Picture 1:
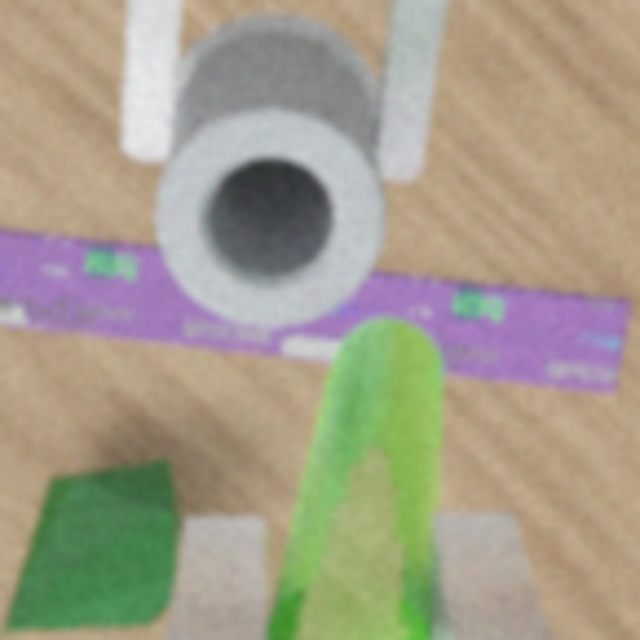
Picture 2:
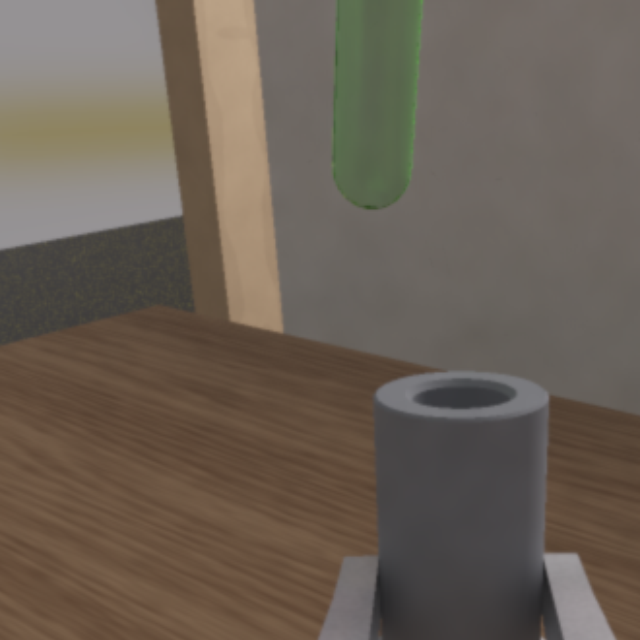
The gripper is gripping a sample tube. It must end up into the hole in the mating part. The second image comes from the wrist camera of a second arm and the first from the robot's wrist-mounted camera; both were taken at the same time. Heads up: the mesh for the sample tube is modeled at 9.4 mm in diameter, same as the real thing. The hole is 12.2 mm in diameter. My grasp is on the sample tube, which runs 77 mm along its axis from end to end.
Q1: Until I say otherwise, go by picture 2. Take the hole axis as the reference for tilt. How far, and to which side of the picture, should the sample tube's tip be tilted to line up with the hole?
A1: 5° to the right

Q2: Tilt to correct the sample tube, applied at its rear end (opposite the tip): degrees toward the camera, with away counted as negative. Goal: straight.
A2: -7°

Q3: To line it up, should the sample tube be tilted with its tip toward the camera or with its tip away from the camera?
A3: Tilt it 7° with its tip toward the camera.

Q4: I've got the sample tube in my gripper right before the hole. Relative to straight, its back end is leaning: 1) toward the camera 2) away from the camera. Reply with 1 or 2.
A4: 1

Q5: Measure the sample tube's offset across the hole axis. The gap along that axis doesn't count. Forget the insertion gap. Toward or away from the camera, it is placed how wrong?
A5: Too far away from the camera

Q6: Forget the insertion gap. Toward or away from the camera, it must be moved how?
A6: Toward the camera

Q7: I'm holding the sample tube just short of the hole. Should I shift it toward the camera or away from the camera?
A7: I should shift it toward the camera.

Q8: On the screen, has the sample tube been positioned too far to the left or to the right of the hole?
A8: It has been positioned too far to the left.

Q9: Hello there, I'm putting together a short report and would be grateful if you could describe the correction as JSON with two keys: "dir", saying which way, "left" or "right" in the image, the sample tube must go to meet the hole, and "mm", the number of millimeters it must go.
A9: {"dir": "right", "mm": 11}

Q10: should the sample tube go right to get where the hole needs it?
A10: yes
